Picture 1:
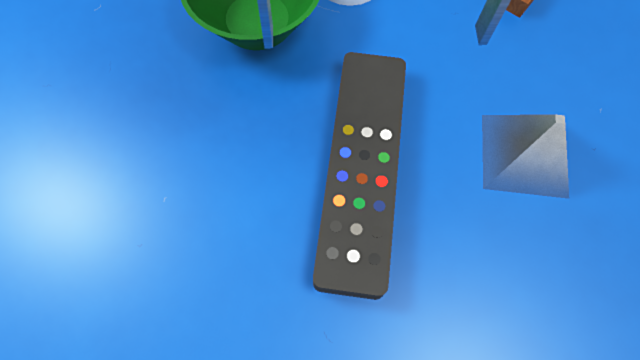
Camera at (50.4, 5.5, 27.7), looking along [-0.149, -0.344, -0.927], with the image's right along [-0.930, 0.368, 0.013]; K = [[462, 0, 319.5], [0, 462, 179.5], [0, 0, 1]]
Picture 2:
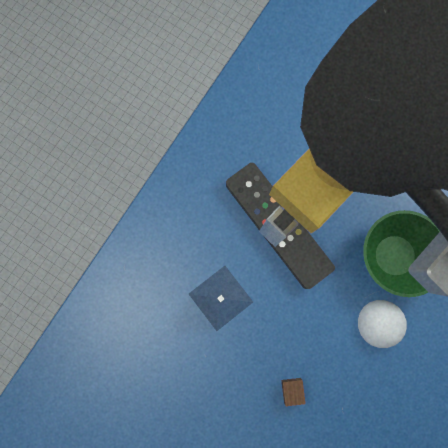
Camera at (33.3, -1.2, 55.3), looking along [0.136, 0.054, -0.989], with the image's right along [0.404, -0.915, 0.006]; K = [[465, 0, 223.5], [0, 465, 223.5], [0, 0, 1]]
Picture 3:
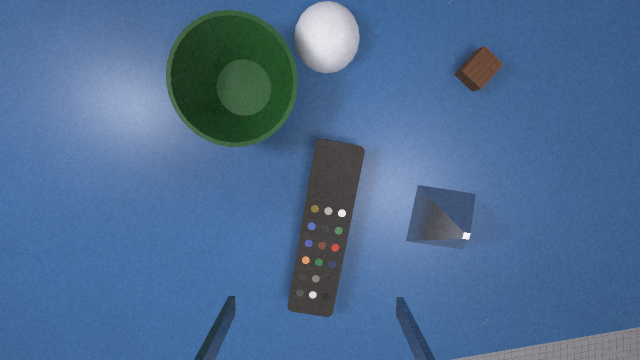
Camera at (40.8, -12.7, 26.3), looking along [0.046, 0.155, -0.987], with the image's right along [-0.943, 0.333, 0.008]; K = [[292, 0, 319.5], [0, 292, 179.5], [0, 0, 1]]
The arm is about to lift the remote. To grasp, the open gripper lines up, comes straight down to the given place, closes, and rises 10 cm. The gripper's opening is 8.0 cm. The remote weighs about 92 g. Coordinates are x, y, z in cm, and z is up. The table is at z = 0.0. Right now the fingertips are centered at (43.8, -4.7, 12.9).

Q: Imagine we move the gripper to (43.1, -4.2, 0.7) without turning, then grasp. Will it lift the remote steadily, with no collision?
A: Yes
